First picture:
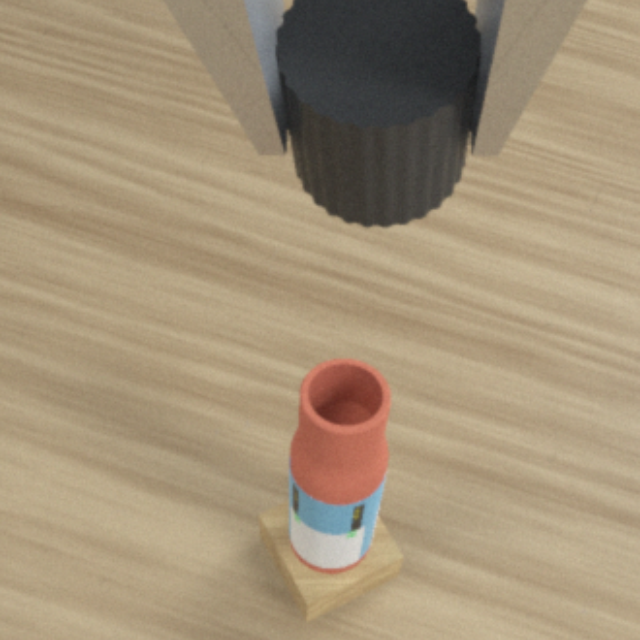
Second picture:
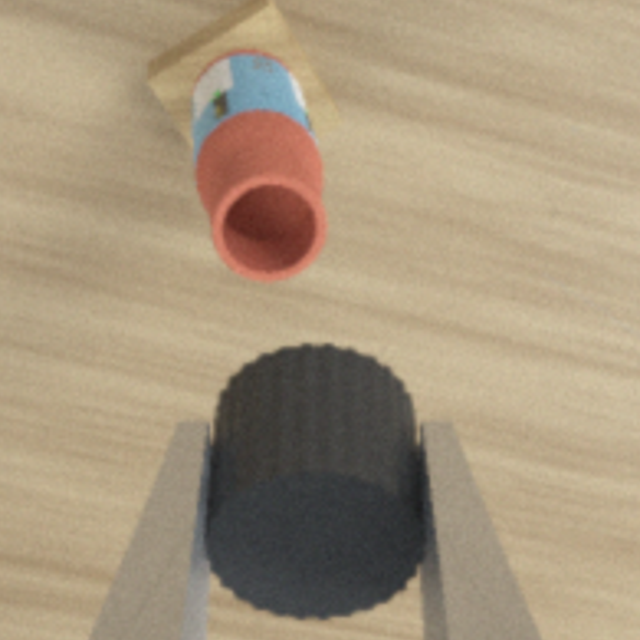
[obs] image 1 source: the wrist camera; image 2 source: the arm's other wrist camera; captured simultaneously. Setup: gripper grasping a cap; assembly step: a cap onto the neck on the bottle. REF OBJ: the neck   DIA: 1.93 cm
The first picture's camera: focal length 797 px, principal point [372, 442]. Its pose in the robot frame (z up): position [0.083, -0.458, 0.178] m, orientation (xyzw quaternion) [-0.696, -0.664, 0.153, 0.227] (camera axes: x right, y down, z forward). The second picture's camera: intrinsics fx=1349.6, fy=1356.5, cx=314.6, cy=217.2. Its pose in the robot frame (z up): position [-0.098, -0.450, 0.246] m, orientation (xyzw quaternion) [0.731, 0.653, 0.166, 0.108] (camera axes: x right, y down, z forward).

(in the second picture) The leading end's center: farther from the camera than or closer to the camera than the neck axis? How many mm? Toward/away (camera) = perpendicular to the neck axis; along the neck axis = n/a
0.3 mm farther

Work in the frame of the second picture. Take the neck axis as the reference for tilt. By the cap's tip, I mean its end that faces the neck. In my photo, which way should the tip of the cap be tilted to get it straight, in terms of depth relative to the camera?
Away from the camera

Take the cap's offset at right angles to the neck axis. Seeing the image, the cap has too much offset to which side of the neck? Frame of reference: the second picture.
The right

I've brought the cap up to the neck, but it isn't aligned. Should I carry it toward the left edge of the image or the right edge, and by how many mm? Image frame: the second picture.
The left edge, 1.2 mm

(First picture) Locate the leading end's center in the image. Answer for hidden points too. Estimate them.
[379, 153]

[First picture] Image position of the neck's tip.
[345, 394]

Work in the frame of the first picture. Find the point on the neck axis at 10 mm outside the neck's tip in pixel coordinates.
[348, 365]

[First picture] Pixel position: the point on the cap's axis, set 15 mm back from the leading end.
[378, 76]

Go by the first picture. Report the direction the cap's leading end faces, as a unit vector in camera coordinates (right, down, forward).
[0.02, 0.30, 0.95]

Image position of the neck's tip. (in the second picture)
[269, 229]

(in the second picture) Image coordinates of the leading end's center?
[314, 418]

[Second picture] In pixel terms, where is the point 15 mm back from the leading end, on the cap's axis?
[314, 511]

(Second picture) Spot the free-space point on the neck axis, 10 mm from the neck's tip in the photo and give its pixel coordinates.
[274, 253]

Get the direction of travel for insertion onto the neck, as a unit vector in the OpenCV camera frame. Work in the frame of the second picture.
[-0.10, -0.37, 0.92]

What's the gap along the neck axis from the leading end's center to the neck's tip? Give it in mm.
61.1 mm

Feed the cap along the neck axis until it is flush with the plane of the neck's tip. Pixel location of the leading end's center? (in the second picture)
[277, 229]

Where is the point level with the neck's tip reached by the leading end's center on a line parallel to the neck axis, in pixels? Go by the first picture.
[351, 394]

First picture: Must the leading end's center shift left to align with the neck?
Yes

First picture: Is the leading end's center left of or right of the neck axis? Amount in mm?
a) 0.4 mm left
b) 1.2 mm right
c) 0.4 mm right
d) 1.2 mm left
b

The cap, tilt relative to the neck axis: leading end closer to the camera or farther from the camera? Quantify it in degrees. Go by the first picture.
14.1 deg farther

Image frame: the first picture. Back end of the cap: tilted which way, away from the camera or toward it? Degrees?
Toward the camera, 14.1°
